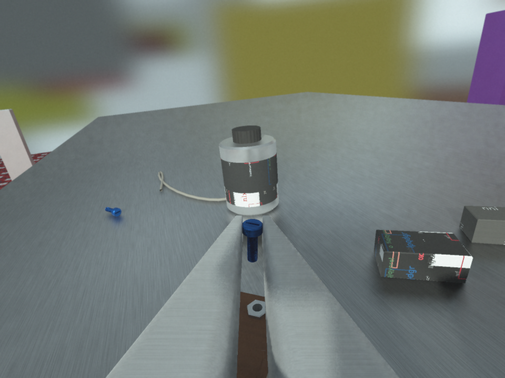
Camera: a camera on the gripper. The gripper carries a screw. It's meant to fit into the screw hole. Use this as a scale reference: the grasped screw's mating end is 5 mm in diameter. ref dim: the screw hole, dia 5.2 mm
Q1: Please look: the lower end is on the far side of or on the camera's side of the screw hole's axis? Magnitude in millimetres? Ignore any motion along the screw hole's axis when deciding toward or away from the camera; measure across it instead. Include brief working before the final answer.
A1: Lower end at (252, 259), screw hole at (257, 307)
Gap along the axis ≈ 29.5 mm
Pushed straight in, it lands at (257, 305)
Its miss has a component of 2.1 px away from the camera
Scale that way ≈ 1.51 px/mm
Offset = 2.1 / 1.51 = 1.4 mm
Answer: far side, 1.4 mm
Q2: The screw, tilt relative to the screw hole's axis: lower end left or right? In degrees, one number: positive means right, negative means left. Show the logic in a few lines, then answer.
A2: Lower end at (252, 259)
20 mm back along its center line: (252, 223)
If it were straight, that would be at (248, 223)
The difference has a component of 3.6 px right
At about 2.23 px/mm, that's 3.6 / 2.23 = 1.6 mm
Its top leans asin(1.6 / 20) = 5° that way, so its lower end points left
Answer: -5
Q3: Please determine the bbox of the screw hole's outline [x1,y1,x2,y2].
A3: [252, 303, 262, 311]
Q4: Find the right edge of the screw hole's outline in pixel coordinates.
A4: (262, 307)
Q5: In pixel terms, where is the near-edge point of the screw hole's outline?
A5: (257, 311)
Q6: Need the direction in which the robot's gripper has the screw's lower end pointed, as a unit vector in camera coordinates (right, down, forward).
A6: [0.00, 0.91, 0.43]
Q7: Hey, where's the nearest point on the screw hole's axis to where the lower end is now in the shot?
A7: (252, 261)
